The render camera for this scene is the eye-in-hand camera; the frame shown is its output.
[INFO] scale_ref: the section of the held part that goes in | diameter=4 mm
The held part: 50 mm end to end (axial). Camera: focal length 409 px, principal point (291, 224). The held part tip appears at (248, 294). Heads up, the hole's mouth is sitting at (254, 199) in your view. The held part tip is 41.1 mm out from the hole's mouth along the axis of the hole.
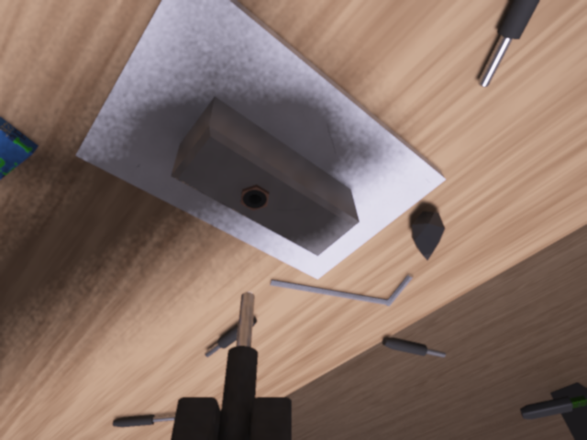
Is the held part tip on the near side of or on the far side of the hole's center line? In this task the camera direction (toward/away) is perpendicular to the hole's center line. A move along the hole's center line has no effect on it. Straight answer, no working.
far side
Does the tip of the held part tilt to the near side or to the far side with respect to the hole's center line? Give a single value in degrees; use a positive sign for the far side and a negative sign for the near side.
-4
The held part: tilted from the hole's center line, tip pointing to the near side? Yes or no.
yes
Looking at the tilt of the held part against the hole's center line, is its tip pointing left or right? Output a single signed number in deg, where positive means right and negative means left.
3
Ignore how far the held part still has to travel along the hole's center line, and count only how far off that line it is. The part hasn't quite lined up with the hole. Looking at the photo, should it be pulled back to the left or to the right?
It should be pulled back to the right.
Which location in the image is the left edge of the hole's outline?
(248, 199)
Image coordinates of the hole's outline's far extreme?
(254, 204)
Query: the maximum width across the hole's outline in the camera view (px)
13
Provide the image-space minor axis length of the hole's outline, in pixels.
10
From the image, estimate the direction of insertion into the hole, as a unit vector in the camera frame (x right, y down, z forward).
[-0.05, -0.68, 0.73]
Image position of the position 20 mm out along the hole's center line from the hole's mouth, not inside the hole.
(254, 238)
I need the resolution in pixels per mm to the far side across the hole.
2.2
